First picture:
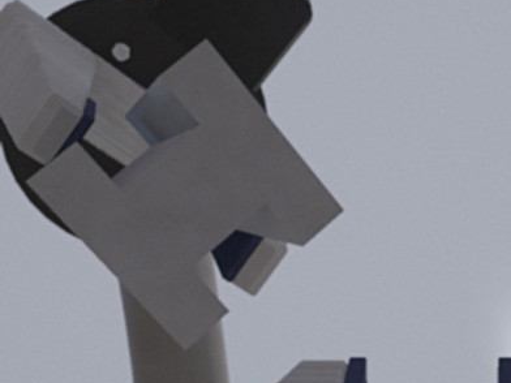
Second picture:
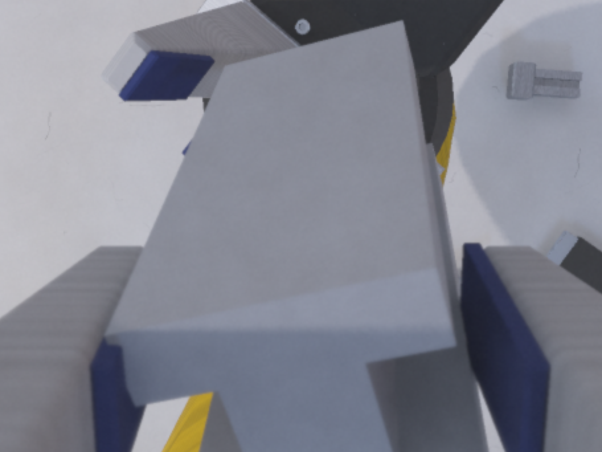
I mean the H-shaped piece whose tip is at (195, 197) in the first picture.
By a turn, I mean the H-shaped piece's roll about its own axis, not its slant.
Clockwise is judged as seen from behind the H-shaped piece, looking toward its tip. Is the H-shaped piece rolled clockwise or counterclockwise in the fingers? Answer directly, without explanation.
Counterclockwise

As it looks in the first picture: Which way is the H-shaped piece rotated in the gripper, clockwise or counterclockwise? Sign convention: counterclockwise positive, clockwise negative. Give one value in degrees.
-16

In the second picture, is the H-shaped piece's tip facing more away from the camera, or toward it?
Away

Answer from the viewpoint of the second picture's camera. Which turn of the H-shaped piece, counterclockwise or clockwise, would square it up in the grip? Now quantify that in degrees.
16° clockwise

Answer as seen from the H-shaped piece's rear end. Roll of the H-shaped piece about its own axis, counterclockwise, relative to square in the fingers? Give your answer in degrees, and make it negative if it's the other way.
16
